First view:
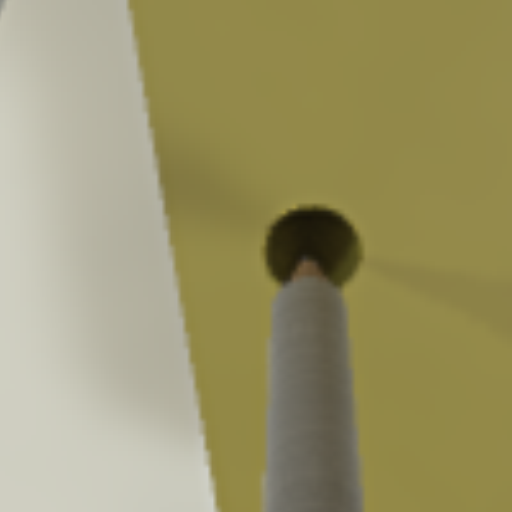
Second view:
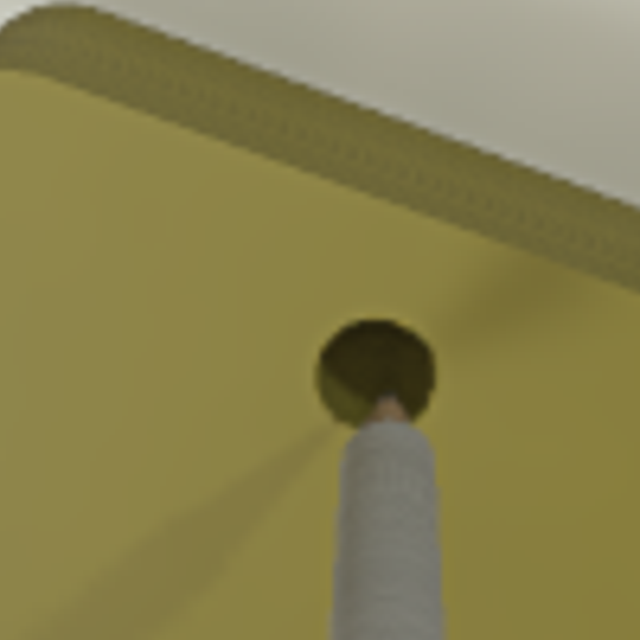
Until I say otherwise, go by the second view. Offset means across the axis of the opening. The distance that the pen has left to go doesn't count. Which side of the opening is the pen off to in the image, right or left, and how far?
Right, 1.2 mm

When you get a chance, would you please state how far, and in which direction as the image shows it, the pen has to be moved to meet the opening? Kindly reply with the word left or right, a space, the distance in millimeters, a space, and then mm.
left 1.2 mm
